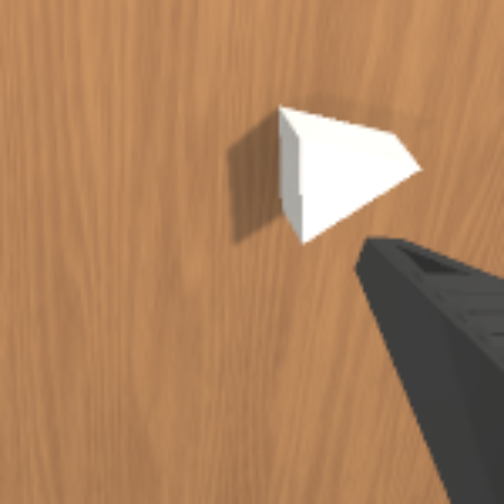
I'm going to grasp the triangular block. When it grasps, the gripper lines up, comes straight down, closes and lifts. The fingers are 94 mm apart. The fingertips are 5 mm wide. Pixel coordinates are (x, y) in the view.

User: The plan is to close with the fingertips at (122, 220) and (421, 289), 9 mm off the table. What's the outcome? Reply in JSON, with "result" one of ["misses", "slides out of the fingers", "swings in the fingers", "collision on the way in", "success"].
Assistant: {"result": "misses"}
